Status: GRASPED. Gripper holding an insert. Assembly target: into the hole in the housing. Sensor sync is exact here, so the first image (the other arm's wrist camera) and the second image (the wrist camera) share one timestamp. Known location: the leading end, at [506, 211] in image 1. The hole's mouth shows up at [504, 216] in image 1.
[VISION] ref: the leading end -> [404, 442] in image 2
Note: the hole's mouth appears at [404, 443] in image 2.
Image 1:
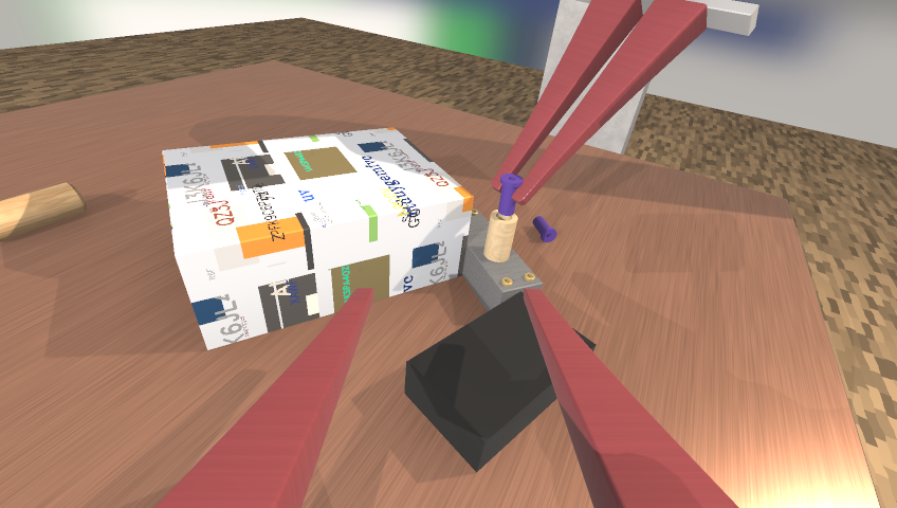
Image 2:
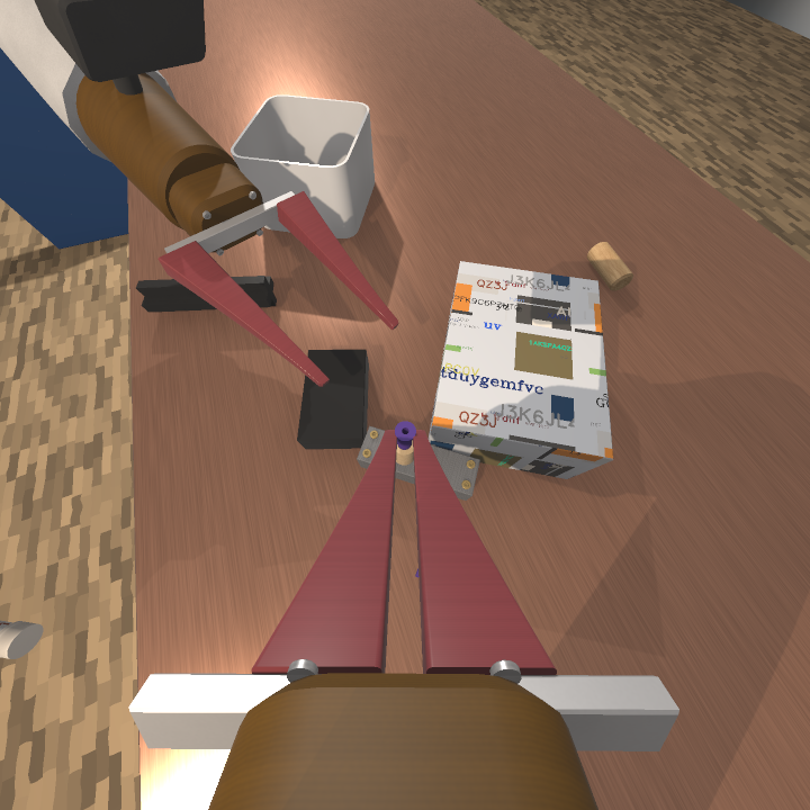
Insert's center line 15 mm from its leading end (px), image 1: [510, 186]
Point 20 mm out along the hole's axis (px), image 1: [511, 182]
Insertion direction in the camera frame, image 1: [-0.10, 0.80, 0.59]
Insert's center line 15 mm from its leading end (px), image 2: [405, 434]
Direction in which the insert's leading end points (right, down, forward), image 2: [-0.03, 0.43, 0.90]
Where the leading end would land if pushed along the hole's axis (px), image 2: [404, 444]
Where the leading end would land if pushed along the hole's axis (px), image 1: [505, 216]

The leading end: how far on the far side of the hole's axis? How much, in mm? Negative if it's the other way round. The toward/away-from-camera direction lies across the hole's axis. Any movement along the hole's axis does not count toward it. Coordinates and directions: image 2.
-0.8
